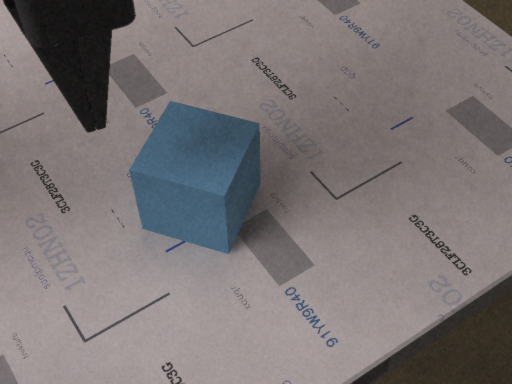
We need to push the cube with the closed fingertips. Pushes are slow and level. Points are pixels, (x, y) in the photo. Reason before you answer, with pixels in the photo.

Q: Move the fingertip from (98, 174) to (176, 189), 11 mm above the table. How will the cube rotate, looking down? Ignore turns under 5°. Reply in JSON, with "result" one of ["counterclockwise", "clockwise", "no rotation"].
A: Center of mass: (199, 177)
Looking along the push, its line passes 1 mm left of the center of mass.
That leaves almost no lever to turn it.
Answer: {"result": "no rotation"}
